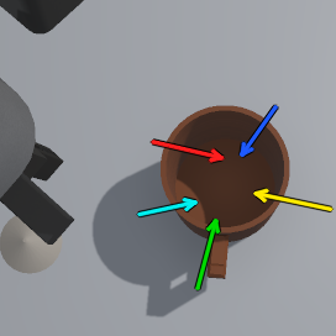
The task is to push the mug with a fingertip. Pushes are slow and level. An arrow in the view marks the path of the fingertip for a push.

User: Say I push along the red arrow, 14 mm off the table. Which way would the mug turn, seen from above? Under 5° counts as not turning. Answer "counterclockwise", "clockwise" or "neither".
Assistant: clockwise
